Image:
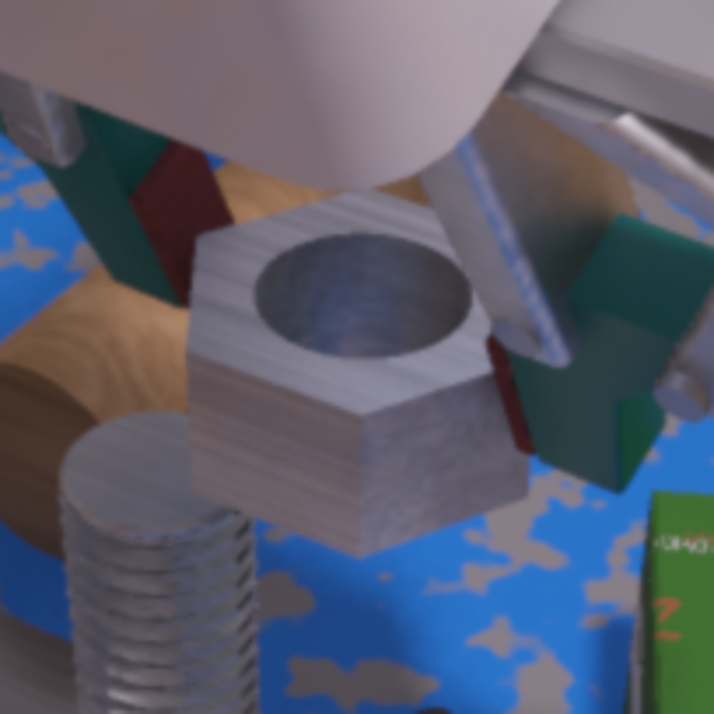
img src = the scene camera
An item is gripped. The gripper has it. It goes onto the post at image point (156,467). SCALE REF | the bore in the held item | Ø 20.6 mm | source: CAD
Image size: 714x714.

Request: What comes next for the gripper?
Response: Shift the item 20.3 mm left and 1.2 mm away from the camera. Then guide it straight on.
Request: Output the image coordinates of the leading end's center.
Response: (360, 437)
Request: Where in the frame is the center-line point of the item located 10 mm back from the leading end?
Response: (362, 355)
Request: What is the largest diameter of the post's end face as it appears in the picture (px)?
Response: 182
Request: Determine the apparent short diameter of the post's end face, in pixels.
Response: 114
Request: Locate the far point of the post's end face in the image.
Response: (157, 411)
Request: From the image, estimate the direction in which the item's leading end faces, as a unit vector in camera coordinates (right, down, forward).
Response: [-0.03, 0.73, 0.68]
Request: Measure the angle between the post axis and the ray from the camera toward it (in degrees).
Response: 51
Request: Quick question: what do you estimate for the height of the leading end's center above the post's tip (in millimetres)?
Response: 4.3
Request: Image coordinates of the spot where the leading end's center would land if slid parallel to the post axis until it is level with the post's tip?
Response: (359, 471)
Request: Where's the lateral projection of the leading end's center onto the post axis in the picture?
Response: (154, 433)
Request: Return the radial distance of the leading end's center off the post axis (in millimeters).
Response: 20.3
